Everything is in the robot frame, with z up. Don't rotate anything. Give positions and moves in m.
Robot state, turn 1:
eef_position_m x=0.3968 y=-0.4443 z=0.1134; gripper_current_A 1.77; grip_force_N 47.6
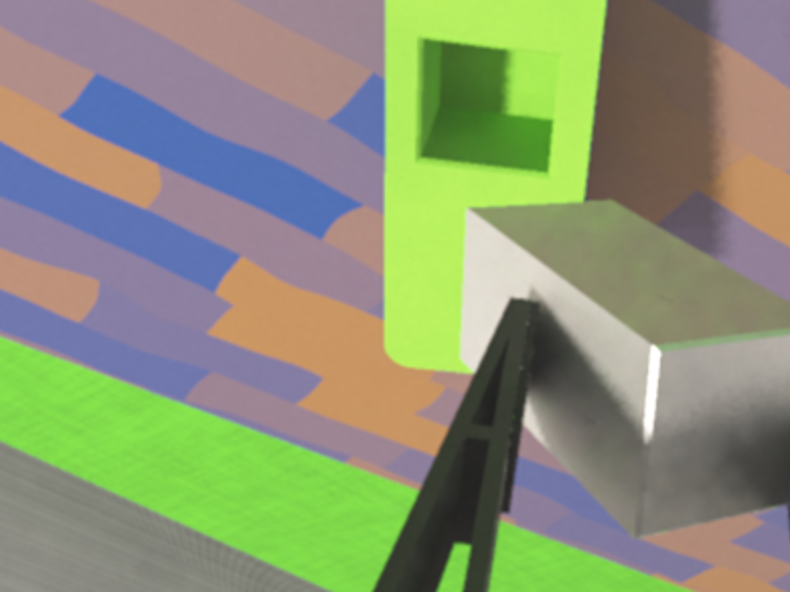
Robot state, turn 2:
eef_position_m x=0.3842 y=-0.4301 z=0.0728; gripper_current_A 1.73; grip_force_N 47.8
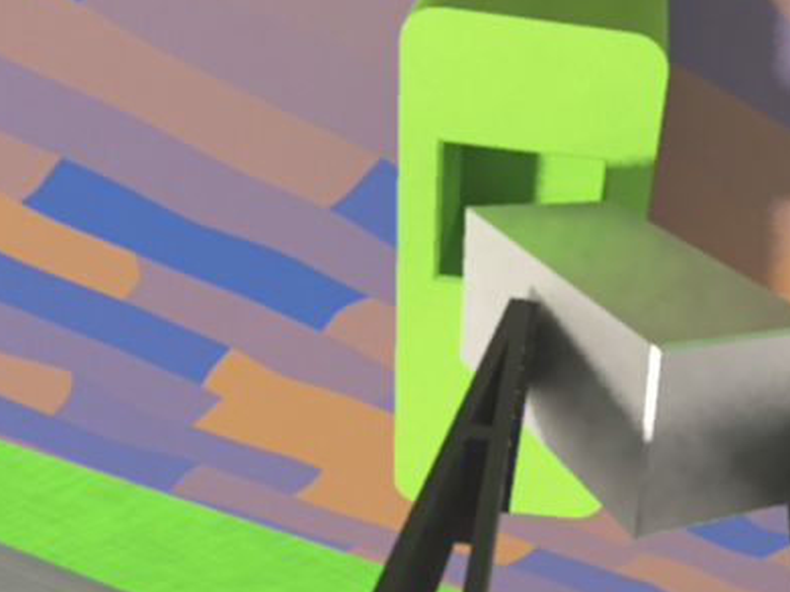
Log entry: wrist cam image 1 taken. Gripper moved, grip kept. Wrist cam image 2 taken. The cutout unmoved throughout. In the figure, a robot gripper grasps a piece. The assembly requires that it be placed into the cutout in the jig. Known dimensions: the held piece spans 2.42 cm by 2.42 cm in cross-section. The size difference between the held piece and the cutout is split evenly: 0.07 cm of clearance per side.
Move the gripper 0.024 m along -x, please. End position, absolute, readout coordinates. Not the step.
x=0.3602 y=-0.4301 z=0.0728
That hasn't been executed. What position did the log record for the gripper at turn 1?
x=0.3968 y=-0.4443 z=0.1134
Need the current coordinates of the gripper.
x=0.3842 y=-0.4301 z=0.0728
